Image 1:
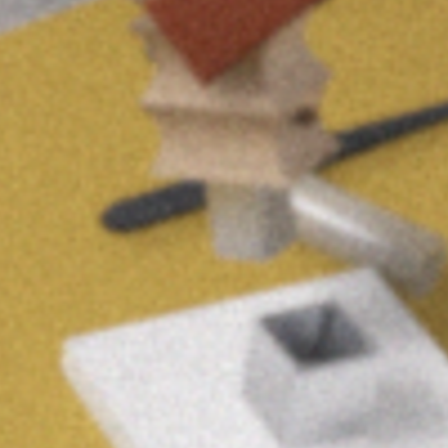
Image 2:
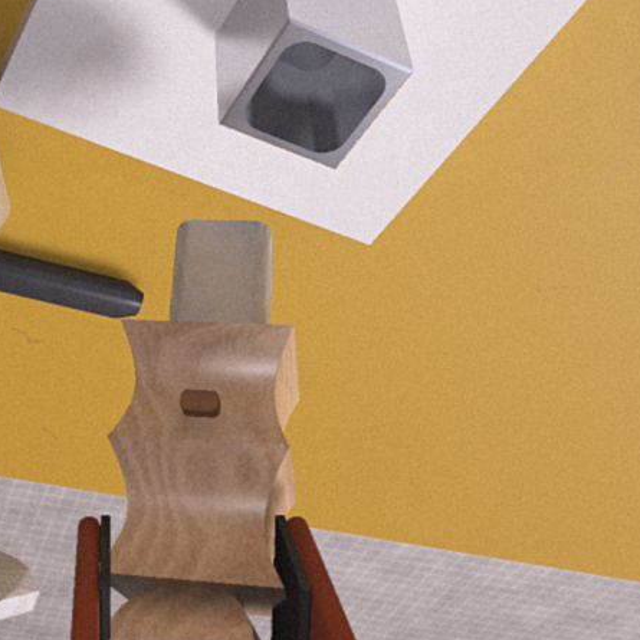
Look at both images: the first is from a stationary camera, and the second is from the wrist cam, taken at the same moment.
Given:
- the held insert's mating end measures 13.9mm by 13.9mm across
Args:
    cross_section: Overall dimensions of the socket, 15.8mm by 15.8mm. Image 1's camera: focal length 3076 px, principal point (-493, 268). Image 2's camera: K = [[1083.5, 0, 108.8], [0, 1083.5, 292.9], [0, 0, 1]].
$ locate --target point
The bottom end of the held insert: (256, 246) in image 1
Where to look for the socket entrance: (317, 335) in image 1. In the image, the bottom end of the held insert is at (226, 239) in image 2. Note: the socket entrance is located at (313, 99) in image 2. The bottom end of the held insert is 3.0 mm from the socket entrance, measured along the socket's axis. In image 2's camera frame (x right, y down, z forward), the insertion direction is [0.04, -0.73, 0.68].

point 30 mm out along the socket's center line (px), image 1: (339, 222)
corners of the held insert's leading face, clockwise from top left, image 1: (213, 256), (244, 231), (300, 237), (268, 262)
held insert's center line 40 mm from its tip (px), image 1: (232, 70)
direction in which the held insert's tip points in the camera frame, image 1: [0.21, 0.91, 0.36]
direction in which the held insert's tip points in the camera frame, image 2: [0.11, -0.92, 0.37]
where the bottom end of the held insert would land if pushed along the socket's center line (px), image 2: (225, 225)
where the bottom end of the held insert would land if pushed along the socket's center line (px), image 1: (254, 257)
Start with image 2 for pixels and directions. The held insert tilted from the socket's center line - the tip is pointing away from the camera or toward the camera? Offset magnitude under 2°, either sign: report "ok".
toward
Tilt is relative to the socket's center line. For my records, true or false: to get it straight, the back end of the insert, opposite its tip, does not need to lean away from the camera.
True
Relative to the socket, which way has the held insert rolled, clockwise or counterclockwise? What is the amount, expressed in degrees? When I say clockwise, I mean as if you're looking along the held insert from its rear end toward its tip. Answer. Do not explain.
counterclockwise, 33°
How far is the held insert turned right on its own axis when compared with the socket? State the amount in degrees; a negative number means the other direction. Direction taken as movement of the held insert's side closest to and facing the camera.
-33
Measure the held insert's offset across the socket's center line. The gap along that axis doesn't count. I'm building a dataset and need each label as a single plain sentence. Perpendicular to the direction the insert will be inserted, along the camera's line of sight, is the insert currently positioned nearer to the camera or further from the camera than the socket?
It is positioned further from the camera.
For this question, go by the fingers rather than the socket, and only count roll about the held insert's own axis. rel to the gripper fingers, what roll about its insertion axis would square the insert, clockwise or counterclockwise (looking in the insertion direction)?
clockwise
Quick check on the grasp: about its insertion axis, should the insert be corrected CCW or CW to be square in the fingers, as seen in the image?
CW
